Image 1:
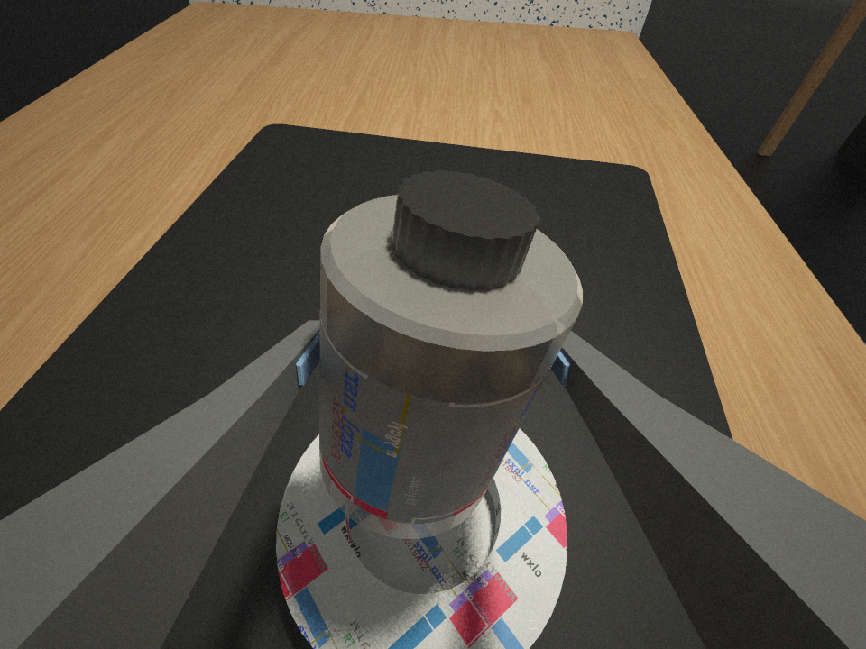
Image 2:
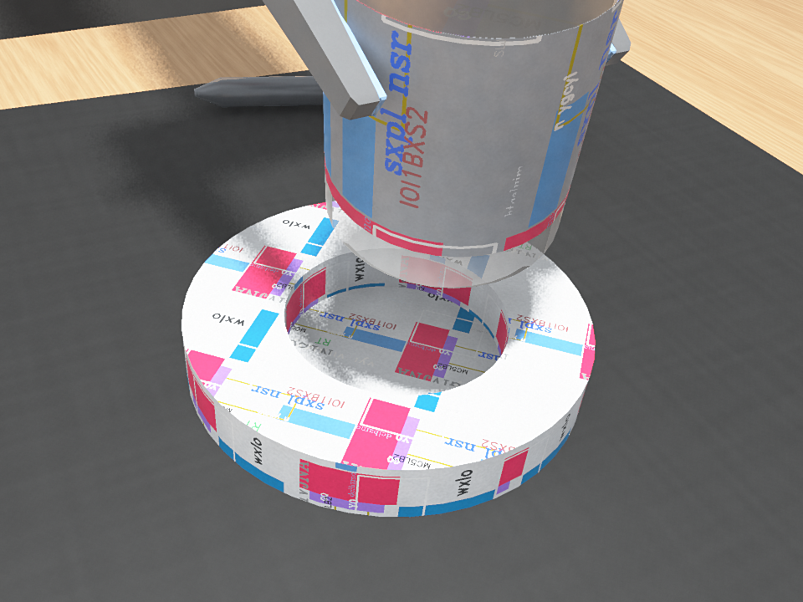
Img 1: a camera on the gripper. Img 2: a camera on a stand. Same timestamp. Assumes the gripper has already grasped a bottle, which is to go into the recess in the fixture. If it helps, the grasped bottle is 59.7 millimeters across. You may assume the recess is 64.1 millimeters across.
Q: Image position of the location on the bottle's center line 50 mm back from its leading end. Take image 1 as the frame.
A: (430, 356)
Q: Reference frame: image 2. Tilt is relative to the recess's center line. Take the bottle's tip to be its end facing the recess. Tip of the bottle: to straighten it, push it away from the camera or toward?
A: Toward
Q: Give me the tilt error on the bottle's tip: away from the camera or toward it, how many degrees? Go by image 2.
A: Away from the camera, 11°
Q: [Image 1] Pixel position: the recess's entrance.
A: (423, 503)
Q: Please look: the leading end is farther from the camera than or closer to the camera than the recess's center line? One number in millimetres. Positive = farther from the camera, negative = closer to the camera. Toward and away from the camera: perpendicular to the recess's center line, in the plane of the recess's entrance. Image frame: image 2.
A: 0.9
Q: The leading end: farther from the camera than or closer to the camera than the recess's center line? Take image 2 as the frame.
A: Farther
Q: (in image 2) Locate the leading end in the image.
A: (442, 204)
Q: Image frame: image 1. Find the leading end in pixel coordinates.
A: (406, 454)
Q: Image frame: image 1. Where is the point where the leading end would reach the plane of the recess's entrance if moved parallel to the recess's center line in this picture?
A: (407, 491)
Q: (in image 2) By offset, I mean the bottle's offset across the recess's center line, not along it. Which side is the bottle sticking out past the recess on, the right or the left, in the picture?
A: right
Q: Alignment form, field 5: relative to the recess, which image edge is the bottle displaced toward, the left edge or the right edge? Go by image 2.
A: Right edge
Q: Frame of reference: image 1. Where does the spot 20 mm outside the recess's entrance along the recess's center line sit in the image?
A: (424, 486)
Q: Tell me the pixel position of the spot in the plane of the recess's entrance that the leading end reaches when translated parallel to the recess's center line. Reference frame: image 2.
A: (427, 315)
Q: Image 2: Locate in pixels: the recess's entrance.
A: (397, 314)
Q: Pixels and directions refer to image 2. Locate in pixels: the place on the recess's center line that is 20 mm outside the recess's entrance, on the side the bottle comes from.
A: (403, 257)
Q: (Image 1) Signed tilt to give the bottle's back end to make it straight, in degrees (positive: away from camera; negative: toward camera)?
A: -8°
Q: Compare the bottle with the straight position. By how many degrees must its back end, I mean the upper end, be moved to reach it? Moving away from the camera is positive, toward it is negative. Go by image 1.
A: -8°
